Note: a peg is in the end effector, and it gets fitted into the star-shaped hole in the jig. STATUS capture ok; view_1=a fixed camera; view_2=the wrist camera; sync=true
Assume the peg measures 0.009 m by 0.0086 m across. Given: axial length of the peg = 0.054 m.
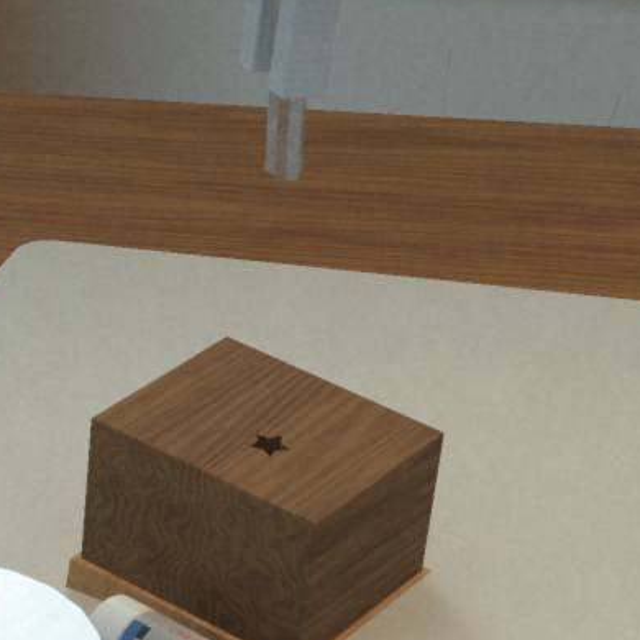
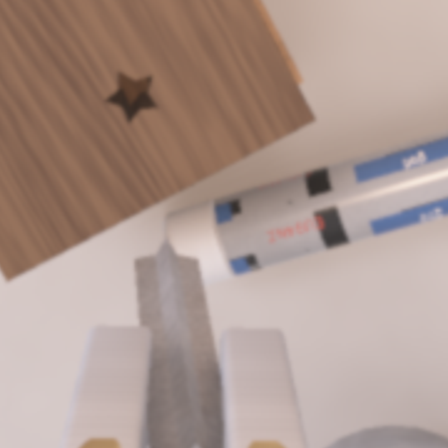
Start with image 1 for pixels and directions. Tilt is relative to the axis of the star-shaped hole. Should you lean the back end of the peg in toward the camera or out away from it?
away
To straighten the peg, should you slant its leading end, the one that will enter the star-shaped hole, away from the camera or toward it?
toward
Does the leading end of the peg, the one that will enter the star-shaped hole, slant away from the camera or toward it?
away
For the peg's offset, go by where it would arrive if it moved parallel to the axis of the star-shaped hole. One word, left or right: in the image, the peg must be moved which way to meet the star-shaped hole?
right
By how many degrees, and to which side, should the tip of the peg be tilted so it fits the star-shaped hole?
3° to the left
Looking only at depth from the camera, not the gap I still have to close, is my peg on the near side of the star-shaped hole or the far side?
It's on the near side.
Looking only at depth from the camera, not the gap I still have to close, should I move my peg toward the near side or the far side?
Toward the far side.
